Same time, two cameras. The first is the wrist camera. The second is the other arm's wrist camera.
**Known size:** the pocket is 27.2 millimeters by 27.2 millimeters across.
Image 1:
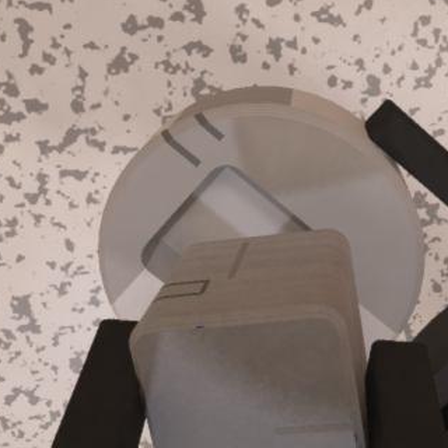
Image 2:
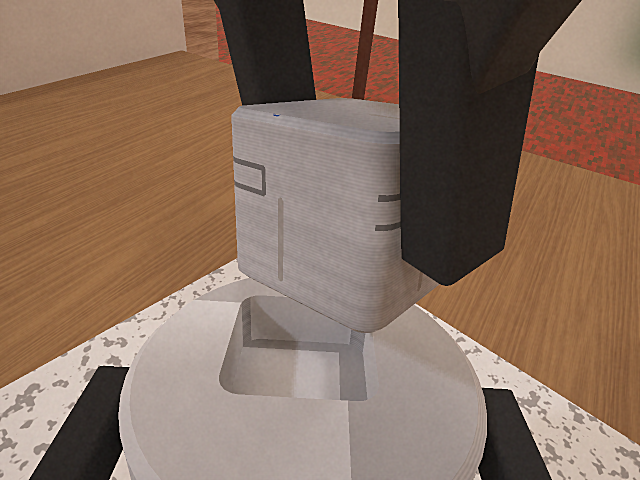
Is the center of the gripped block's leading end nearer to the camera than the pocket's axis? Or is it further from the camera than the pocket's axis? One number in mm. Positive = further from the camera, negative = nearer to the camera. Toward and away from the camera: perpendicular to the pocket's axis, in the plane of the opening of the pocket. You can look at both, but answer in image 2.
-6.0
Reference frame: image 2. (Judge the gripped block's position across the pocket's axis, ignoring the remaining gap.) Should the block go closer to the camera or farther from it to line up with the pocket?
Farther
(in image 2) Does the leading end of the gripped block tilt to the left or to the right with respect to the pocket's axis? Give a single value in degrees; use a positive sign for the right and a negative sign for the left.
1
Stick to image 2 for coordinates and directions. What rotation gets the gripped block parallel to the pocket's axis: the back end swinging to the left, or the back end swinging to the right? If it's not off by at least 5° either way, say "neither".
neither
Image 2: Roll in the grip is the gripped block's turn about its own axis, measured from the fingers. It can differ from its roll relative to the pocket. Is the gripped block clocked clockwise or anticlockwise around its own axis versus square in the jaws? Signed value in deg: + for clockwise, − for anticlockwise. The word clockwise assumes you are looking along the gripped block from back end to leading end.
-14
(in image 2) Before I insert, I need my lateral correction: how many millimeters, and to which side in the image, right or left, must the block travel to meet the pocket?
6.9 mm, left
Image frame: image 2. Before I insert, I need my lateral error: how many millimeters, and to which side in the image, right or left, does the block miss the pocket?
6.9 mm, right
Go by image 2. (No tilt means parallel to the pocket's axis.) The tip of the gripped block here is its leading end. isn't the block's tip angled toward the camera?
yes
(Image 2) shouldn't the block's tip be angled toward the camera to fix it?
no
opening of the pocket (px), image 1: (233, 254)
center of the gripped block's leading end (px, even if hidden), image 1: (276, 310)
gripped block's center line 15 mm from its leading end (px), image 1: (261, 370)
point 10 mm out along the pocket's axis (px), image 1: (226, 281)
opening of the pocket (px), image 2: (302, 340)
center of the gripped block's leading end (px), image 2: (348, 271)
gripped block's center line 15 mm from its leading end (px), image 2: (355, 177)
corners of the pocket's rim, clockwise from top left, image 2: (243, 294), (368, 301), (381, 402), (213, 392)
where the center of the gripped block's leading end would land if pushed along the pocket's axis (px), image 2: (338, 366)
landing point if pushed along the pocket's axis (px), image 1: (282, 250)
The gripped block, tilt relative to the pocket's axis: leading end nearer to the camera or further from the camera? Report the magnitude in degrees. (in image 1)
1° further
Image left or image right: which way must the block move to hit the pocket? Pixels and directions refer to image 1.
Image left
